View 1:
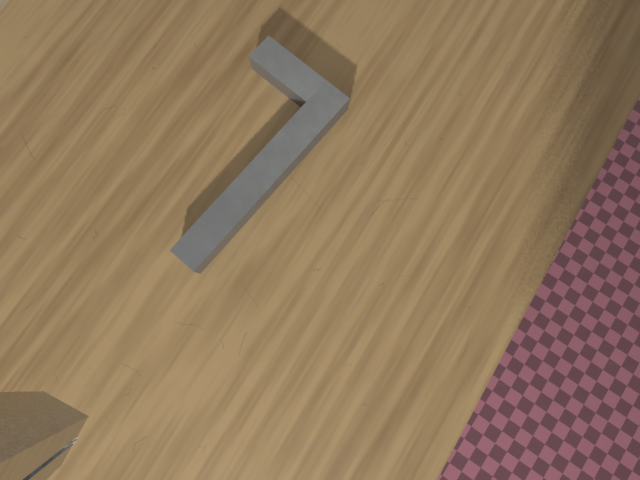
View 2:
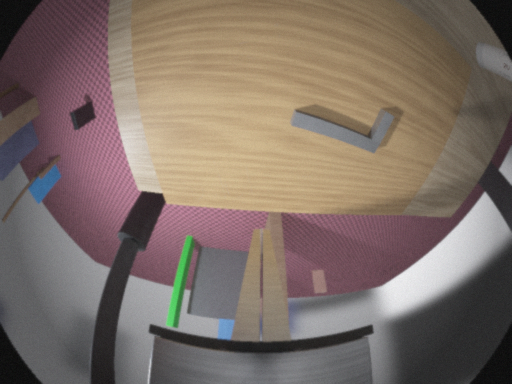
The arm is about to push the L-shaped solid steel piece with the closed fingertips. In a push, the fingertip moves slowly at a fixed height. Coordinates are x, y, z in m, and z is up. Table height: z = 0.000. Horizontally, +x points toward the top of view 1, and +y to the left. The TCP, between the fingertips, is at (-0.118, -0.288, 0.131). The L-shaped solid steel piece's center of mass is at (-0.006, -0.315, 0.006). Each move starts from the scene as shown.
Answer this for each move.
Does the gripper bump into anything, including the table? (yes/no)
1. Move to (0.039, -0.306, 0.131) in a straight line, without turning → no
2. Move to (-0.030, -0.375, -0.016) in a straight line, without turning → yes
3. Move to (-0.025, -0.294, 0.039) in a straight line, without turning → no
